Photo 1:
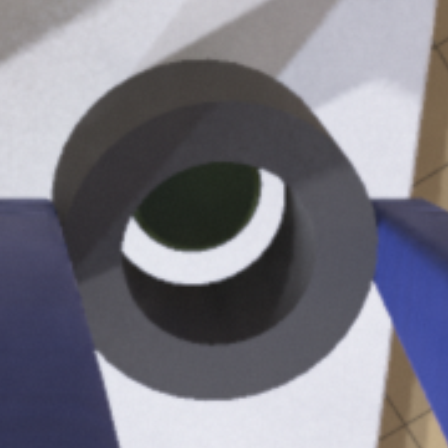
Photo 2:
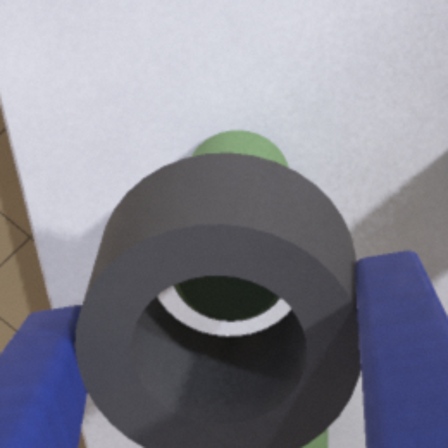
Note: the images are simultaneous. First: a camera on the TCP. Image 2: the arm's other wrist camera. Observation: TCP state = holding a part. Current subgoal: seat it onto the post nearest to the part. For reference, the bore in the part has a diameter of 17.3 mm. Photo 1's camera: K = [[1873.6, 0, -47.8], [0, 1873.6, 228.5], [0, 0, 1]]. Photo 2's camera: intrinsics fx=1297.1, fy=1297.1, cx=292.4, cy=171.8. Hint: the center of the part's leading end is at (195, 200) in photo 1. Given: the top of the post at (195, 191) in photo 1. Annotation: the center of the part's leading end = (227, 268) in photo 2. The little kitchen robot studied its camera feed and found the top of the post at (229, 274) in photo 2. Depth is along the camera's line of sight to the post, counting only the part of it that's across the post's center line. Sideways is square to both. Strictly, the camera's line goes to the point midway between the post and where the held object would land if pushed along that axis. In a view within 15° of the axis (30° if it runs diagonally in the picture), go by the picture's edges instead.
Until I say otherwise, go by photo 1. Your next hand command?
It's lined up and straight, so push it straight on.
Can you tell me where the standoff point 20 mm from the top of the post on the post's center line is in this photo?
(223, 257)
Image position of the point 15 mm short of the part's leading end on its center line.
(216, 249)
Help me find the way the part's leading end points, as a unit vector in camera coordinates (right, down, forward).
[0.00, -0.31, 0.95]
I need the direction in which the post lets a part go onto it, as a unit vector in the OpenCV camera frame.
[0.00, -0.31, 0.95]
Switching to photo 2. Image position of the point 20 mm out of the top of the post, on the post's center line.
(220, 377)
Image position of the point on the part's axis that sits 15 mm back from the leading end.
(220, 343)
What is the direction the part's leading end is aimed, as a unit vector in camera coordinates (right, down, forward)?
[0.00, -0.43, 0.90]
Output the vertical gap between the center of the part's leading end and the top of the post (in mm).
0.2 mm
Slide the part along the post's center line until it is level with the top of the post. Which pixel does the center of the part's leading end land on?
(227, 267)
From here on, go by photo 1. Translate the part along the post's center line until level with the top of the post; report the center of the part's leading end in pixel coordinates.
(195, 199)
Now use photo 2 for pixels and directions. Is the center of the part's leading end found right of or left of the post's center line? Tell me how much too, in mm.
left, 0.3 mm
